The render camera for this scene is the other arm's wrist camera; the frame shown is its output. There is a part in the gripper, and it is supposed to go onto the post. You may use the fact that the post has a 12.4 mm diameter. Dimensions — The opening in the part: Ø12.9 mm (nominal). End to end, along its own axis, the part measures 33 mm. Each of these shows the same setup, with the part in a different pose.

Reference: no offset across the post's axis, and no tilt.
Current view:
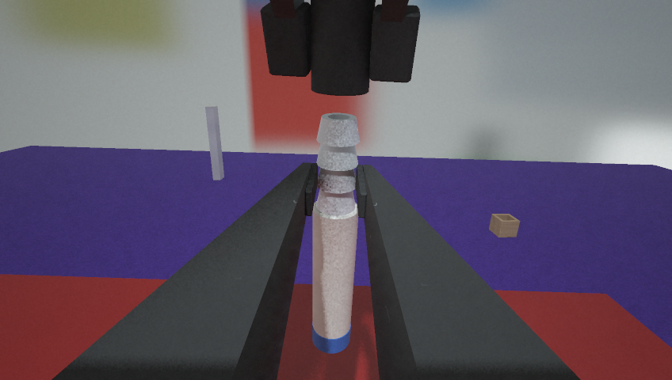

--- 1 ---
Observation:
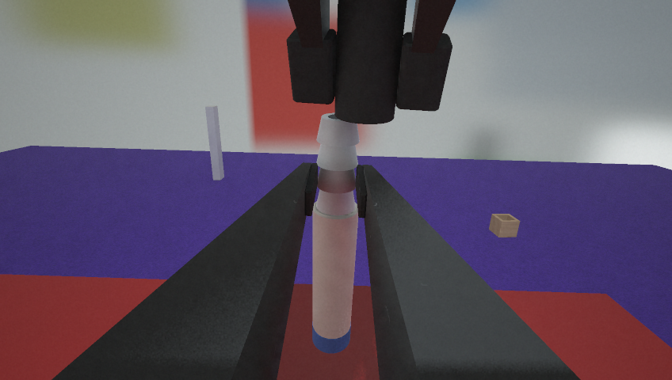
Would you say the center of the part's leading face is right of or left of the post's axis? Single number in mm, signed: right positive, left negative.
+6.8
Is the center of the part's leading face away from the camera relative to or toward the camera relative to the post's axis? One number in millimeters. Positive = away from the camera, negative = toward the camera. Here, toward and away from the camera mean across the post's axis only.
-4.7
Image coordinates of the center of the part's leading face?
(364, 116)
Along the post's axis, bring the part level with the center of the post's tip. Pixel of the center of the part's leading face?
(363, 122)

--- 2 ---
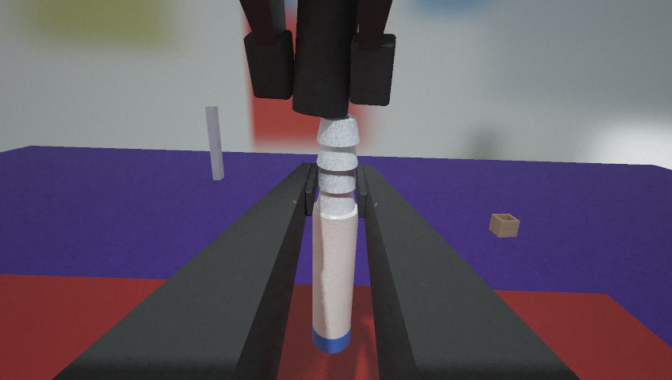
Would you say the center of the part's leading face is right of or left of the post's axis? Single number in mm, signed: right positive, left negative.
-5.3
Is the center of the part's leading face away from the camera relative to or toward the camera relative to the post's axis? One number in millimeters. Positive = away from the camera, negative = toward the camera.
+1.3
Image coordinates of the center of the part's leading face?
(320, 112)
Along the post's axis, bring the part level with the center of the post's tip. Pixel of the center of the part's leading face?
(320, 115)

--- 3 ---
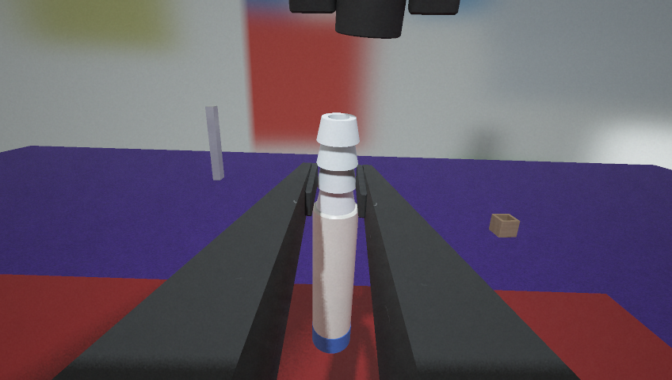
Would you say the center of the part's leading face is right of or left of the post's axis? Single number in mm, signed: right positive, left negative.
+6.3
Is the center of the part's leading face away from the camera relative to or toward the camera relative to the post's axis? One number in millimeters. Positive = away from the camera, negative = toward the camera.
-4.4
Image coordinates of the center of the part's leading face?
(367, 33)
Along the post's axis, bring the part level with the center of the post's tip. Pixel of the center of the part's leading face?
(361, 121)

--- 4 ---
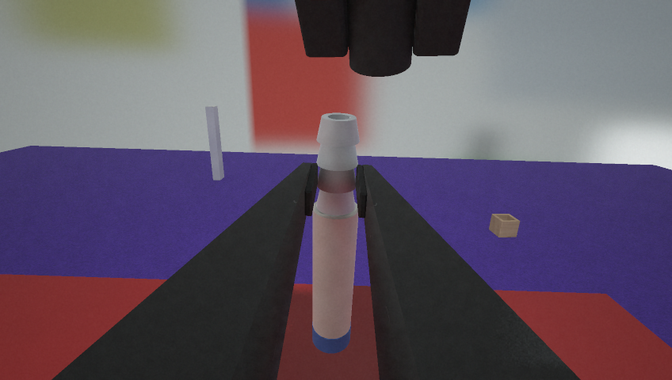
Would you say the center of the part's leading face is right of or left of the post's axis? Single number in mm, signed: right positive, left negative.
+10.1
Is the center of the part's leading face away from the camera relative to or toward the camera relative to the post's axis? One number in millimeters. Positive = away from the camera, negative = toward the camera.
-0.8
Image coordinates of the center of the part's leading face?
(380, 64)
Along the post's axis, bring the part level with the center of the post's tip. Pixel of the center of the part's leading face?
(375, 119)

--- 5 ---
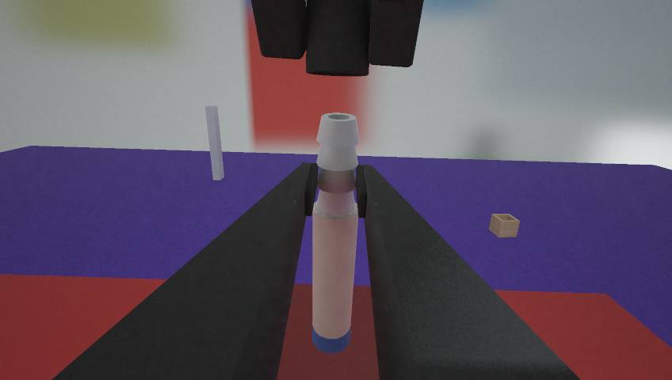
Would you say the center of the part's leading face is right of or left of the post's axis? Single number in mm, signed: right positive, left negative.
-0.8
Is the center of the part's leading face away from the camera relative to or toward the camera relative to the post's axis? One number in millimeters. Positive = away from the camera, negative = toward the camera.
-4.9
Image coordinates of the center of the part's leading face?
(337, 74)
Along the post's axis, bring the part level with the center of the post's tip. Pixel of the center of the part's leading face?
(335, 121)

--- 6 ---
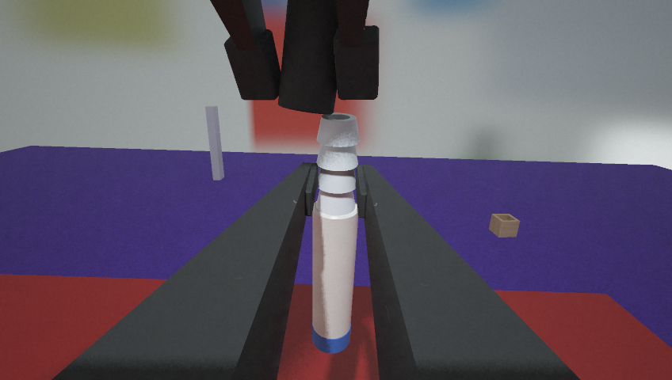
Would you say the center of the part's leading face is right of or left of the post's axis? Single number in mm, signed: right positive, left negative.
-9.3
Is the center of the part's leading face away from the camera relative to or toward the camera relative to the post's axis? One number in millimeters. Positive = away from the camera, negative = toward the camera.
+1.7
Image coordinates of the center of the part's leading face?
(305, 109)
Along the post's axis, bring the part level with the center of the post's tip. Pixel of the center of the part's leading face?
(306, 114)

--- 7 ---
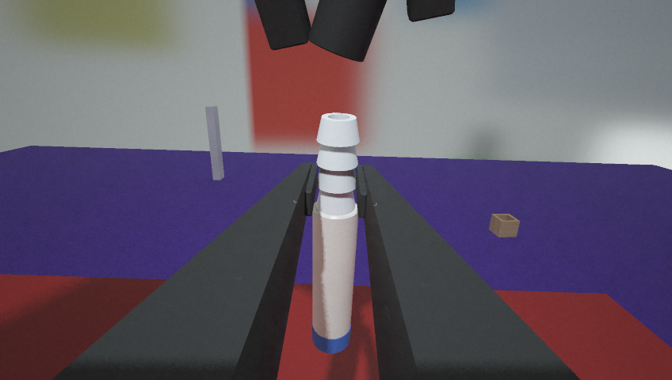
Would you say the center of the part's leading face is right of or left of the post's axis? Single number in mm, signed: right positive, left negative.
-1.4
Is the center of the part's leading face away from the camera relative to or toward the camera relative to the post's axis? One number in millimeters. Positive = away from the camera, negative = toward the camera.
+2.7
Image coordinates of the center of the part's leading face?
(336, 50)
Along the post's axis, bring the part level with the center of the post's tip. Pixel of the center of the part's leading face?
(334, 114)
